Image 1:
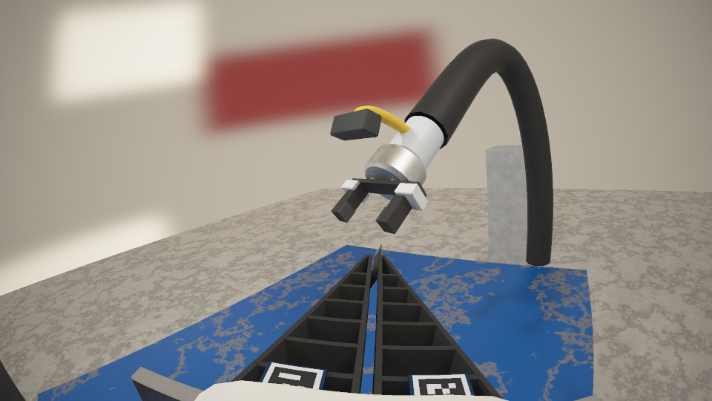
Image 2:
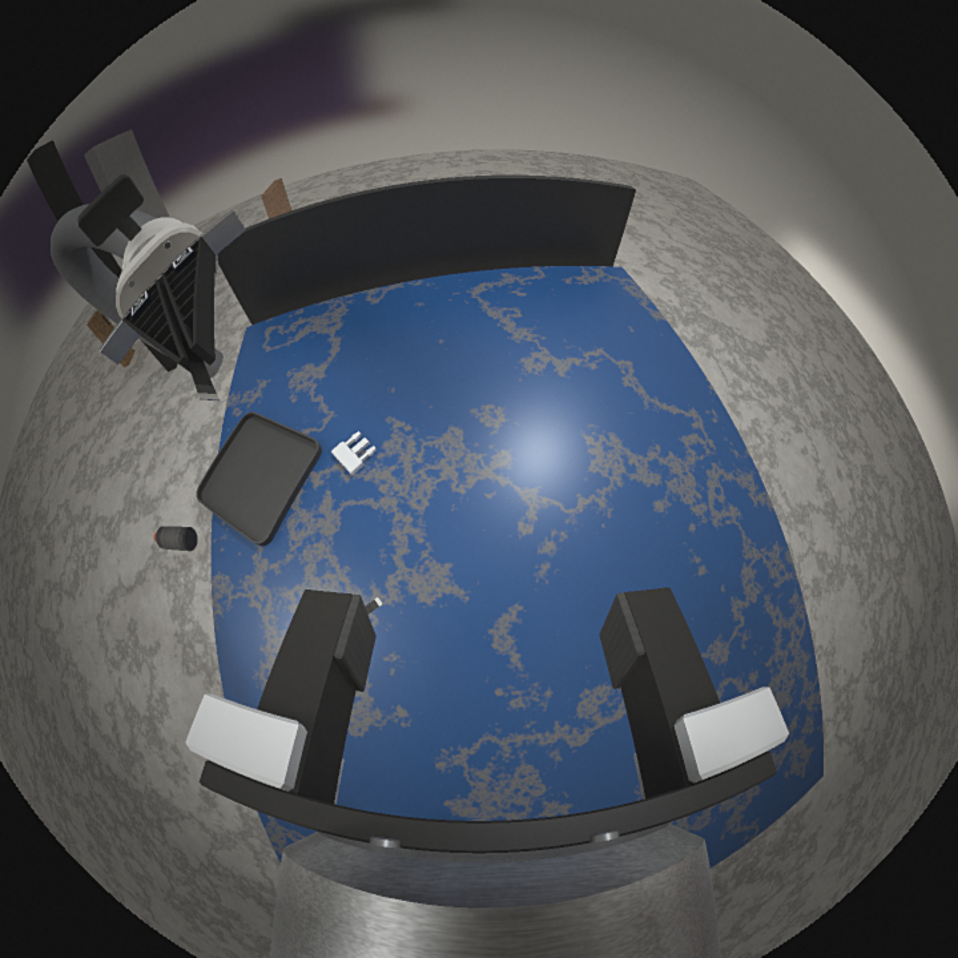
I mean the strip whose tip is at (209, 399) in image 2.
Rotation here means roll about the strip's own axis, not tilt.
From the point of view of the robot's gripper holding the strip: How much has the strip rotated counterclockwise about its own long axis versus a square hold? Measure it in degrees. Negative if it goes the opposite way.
-28.7
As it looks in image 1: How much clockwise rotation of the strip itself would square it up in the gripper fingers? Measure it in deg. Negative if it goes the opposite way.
-28.7
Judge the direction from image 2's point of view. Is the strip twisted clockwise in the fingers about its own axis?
No
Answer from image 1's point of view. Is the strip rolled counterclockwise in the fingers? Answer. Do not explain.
No
